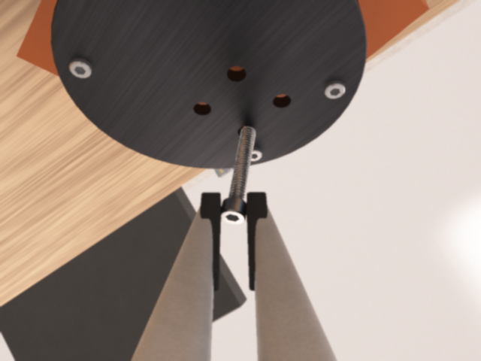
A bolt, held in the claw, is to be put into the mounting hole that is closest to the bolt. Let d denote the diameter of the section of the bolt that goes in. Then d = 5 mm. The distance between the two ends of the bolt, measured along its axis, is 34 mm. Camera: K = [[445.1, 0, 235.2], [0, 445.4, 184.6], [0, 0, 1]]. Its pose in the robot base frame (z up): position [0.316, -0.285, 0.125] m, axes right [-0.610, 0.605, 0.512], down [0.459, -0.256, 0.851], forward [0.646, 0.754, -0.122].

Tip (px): (248, 131)
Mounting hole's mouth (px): (246, 132)
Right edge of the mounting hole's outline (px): (254, 131)
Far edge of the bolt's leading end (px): (248, 135)
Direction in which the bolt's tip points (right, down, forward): [0.15, -0.81, 0.57]
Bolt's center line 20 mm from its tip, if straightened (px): (250, 179)
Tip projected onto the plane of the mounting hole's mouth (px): (248, 129)
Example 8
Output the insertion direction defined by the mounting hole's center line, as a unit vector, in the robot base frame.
[0.00, 0.64, -0.77]
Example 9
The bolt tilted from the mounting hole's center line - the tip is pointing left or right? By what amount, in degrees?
9.1° right
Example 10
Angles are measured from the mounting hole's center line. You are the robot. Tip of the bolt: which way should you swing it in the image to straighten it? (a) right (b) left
b
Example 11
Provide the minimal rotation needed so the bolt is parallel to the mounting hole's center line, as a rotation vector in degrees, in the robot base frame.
[-7, -4, -4]
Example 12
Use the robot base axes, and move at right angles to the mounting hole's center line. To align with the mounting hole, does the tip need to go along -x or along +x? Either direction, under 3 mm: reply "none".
none
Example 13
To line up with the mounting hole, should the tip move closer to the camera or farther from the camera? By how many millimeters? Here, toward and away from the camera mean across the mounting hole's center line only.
1.0 mm farther
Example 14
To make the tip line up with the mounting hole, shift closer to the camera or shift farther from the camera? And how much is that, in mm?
1.0 mm farther
